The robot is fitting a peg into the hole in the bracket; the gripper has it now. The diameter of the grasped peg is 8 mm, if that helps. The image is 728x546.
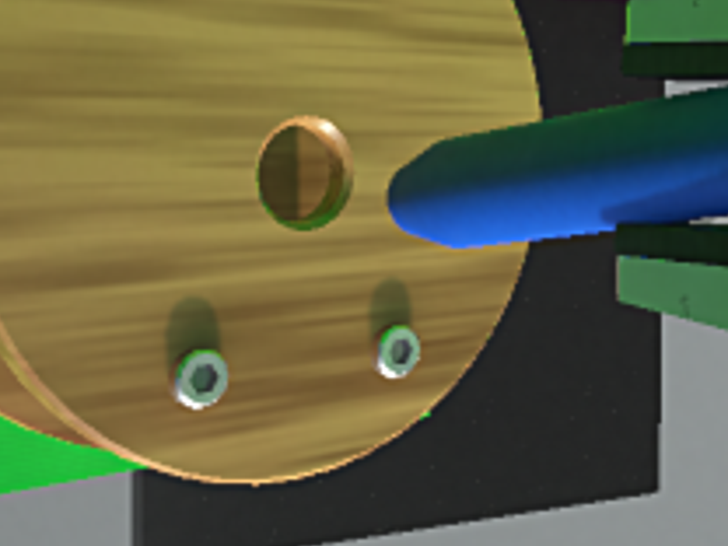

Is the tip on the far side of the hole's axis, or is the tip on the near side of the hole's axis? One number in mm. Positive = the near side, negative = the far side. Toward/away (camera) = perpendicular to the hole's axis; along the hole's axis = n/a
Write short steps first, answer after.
Tip at [416, 199], hole at [306, 173]
Gap along the axis ≈ 18.7 mm
Pushed straight in, it lands at [272, 188]
Its miss has a component of 33.0 px to the near side
Scale that way ≈ 10.53 px/mm
Offset = 33.0 / 10.53 = 3.1 mm
Final answer: 3.1

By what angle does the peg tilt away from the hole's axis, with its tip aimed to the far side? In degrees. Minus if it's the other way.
1

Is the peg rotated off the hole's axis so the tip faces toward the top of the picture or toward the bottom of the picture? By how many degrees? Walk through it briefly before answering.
Tip at [416, 199]
20 mm back along its center line: [605, 170]
If it were straight, that would be at [607, 214]
The difference has a component of 44.3 px toward the top of the picture
At about 15.19 px/mm, that's 44.3 / 15.19 = 2.9 mm
Its tail end leans asin(2.9 / 20) = 8° that way, so its tip points toward the bottom of the picture
Final answer: down, 8°
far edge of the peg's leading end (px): [444, 201]
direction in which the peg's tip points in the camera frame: [-0.77, 0.11, 0.63]
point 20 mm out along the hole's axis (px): [461, 184]
